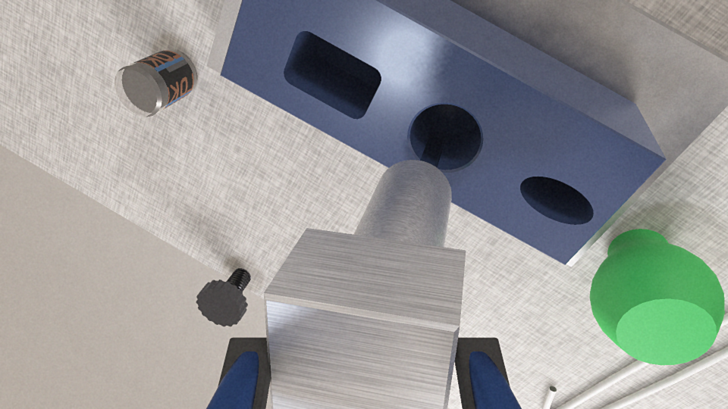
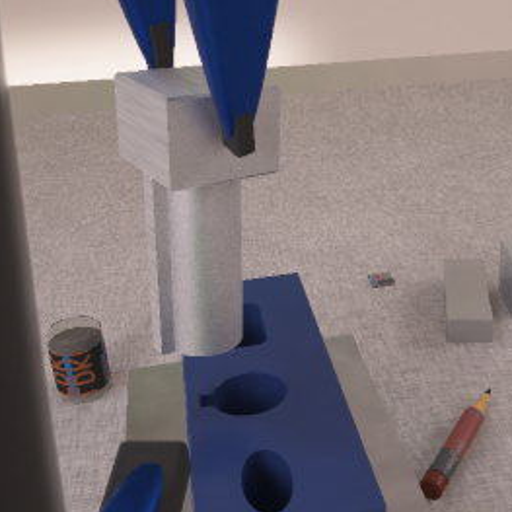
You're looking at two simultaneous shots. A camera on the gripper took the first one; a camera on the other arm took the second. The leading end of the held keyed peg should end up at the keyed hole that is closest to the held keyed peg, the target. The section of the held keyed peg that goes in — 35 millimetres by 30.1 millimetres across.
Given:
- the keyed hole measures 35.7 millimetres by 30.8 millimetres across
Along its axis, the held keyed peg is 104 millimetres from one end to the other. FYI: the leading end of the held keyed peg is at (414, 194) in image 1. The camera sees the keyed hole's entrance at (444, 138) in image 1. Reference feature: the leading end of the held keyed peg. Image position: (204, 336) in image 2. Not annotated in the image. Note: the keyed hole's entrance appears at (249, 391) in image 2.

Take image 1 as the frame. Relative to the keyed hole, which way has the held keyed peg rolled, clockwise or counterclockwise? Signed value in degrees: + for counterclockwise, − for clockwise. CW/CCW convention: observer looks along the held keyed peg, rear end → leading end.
24
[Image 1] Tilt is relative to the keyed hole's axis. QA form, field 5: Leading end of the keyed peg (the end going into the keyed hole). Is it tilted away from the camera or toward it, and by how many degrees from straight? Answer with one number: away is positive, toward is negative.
5°
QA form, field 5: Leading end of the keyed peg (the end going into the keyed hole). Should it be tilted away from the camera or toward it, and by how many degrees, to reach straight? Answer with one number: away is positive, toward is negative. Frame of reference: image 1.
-5°
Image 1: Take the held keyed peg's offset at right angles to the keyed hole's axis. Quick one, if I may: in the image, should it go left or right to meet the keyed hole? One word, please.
right
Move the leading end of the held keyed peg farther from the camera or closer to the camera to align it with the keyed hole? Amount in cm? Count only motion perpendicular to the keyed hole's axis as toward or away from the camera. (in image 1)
closer, 1.45 cm
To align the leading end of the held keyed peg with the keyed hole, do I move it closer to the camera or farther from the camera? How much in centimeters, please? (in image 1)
closer, 1.45 cm
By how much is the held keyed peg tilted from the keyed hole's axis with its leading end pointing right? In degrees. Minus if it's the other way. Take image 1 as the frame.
-1
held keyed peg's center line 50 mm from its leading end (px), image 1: (393, 260)
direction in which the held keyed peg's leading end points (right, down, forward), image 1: [0.21, -0.43, 0.88]
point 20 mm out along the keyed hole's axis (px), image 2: (244, 350)
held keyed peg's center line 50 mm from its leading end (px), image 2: (200, 221)
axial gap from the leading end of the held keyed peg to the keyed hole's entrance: 2.88 cm
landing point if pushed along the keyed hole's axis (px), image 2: (212, 395)
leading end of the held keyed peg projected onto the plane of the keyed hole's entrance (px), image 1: (425, 164)
